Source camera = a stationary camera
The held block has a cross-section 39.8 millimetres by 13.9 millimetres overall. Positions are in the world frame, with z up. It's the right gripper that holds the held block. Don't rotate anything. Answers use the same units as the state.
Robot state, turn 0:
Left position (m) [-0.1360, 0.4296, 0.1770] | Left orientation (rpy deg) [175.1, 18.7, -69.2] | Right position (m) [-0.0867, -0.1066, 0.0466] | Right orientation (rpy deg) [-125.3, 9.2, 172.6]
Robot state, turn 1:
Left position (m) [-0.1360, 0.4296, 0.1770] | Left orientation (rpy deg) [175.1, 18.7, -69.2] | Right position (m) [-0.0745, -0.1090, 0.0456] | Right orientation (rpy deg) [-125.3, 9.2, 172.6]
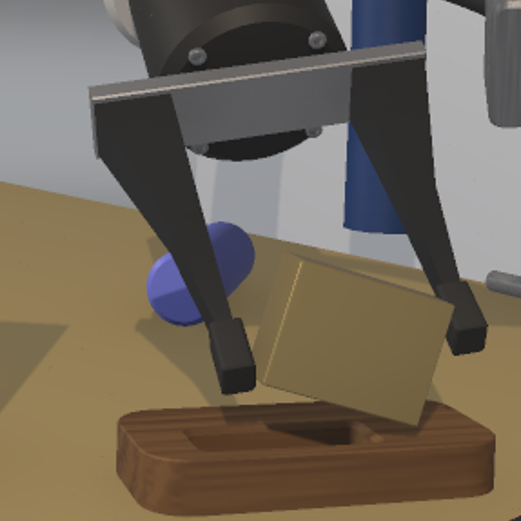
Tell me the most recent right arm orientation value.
[-125.3, 9.2, 172.6]
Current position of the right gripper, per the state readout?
[-0.0745, -0.1090, 0.0456]
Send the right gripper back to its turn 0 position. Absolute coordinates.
[-0.0867, -0.1066, 0.0466]
